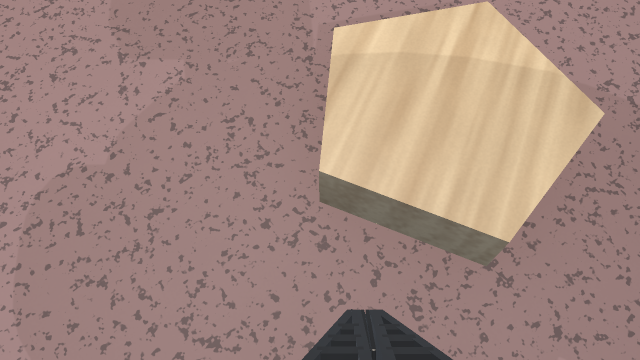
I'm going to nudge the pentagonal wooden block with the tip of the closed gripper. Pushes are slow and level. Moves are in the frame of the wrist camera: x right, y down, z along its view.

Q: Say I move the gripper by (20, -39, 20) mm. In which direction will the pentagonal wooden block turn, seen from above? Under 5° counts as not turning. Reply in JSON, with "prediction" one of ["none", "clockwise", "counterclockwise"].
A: {"prediction": "none"}

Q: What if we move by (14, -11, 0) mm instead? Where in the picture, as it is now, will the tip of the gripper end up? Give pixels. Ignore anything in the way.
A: (424, 290)

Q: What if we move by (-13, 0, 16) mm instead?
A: (311, 319)
